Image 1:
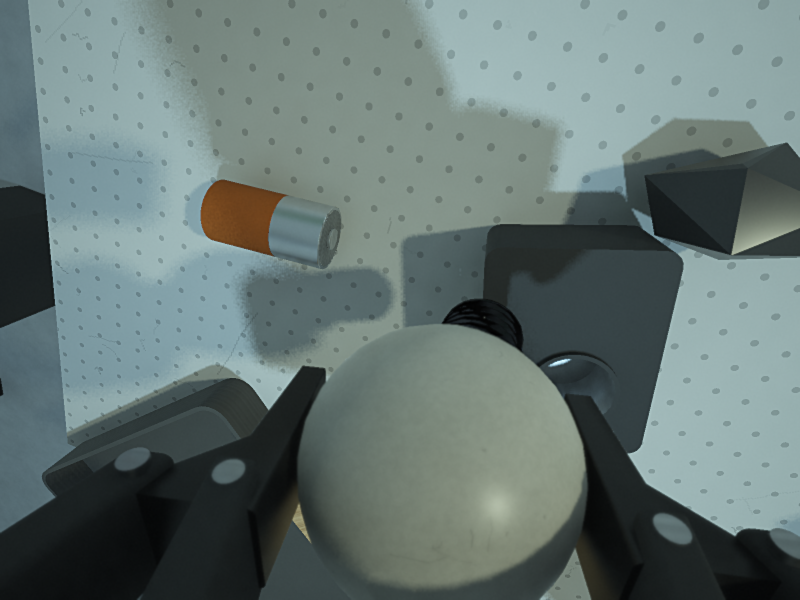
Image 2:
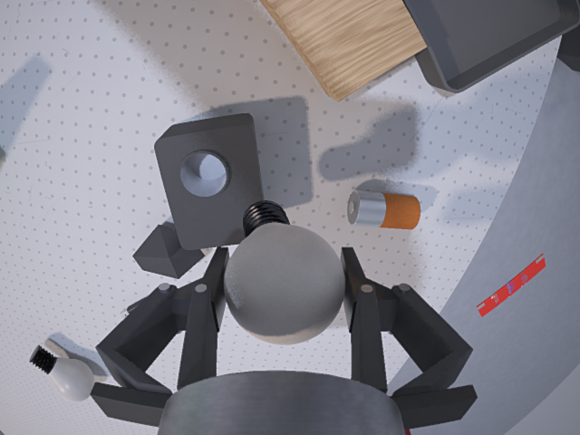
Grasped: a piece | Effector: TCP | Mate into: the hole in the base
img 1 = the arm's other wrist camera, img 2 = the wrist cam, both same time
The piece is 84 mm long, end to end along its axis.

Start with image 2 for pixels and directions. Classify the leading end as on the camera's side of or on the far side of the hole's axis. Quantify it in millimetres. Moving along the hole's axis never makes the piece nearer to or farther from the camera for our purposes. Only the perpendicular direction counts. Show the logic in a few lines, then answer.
Image 2: leading end at [264, 219], hole at [203, 175]
Image 1: leading end at [481, 334], hole at [572, 392]
Let g be the gap along the axis, d the offset away from image 2's camera, and s the offset to the right in image 2
s ≈ 38.1 mm
In image 2 it looks 11.9 mm out along the axis: 0.4 g + 0.89 d - 0.23 s = 11.9
In image 1 it looks -22.1 mm out along the axis: 0.58 g - 0.67 d - 0.46 s = -22.1
Solving: g = 12.5 mm, d = 17.6 mm
Final answer: 17.6 mm to the far side

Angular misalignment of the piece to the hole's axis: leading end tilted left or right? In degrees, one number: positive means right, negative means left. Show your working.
Leading end at [264, 219]
50 mm back along its center line: [281, 273]
If it were straight, that would be at [268, 273]
The difference has a component of 12.6 px right
At about 2.19 px/mm, that's 12.6 / 2.19 = 5.8 mm
Its back end leans asin(5.8 / 50) = 7° that way, so its leading end points left
Final answer: -7

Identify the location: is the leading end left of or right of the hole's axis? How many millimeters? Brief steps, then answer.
Leading end at [264, 219], hole at [203, 175]
Gap along the axis ≈ 12.6 mm
Pushed straight in, it lands at [263, 209]
Its miss has a component of 63.9 px right
Scale that way ≈ 1.68 px/mm
Offset = 63.9 / 1.68 = 38.0 mm
Final answer: 38.0 mm right
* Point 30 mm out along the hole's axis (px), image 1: [590, 453]
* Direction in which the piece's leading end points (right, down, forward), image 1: [0.32, -0.35, 0.88]
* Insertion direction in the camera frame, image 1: [0.21, -0.38, 0.90]
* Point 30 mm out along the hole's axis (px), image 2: [195, 198]
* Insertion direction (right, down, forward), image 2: [-0.10, -0.49, 0.87]
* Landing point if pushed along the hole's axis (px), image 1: [483, 317]

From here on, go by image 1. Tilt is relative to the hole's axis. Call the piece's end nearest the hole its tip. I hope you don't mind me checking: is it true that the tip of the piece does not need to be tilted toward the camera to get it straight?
No
